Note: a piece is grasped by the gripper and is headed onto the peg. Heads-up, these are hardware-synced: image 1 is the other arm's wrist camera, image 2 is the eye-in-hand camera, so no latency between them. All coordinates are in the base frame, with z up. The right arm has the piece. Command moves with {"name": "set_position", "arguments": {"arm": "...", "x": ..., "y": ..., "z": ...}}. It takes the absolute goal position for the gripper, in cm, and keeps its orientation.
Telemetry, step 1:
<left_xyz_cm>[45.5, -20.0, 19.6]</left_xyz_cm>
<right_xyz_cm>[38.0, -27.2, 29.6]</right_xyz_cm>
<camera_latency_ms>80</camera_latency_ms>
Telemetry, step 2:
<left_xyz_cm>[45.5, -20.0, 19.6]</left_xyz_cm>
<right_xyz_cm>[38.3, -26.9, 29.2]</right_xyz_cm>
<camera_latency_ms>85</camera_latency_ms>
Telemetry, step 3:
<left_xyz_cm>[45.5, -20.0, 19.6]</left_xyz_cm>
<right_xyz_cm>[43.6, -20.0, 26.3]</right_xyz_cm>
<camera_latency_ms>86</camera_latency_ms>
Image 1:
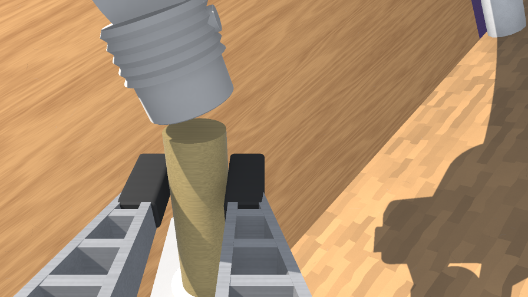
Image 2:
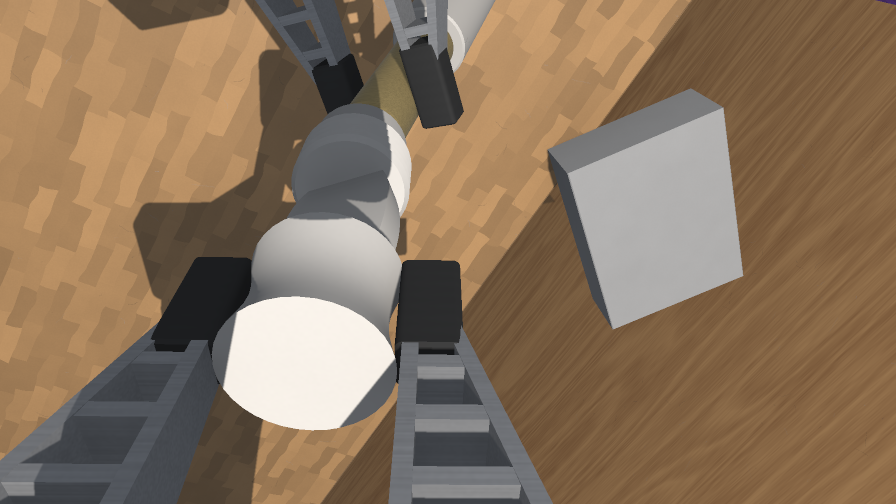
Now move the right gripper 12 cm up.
{"name": "set_position", "arguments": {"arm": "right", "x": 43.6, "y": -20.0, "z": 38.3}}
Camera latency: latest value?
86 ms
